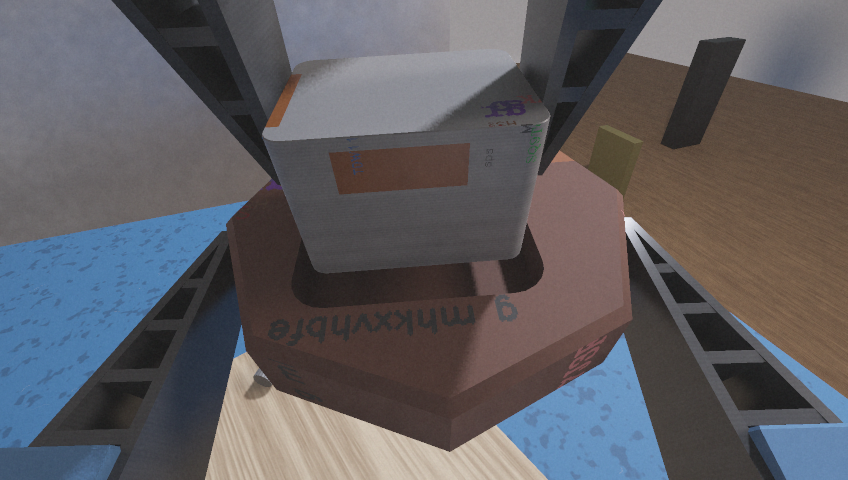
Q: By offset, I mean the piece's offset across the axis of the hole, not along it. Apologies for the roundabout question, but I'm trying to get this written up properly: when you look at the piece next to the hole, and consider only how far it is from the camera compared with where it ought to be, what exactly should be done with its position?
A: Move it closer to the camera
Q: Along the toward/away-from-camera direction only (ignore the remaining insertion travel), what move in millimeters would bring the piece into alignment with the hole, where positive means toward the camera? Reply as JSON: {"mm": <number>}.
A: {"mm": 1.8}
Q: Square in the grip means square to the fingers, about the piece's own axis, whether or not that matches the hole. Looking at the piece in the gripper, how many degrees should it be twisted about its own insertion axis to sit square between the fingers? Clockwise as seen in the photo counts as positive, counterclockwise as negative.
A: 3°
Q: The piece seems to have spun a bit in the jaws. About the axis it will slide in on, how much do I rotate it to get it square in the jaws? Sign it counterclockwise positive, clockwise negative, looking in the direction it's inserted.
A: -3°
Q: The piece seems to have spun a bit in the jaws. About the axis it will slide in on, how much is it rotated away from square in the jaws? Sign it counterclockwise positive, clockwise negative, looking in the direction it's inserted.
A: 3°
